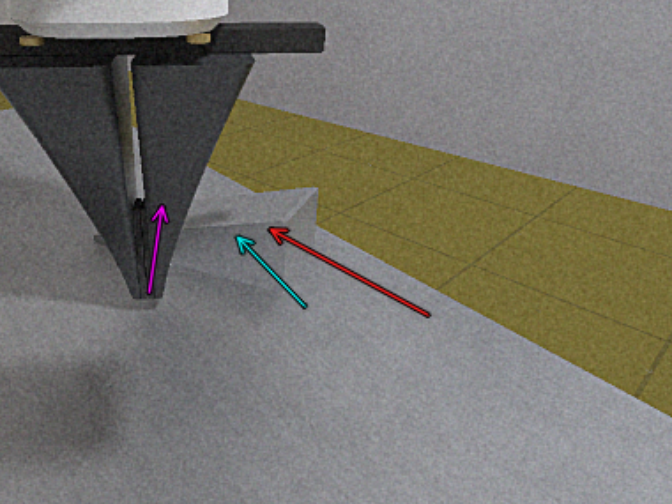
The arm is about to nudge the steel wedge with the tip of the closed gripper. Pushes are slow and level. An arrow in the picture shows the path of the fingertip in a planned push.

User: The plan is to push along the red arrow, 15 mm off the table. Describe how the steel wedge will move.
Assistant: It slides along with almost no turn.
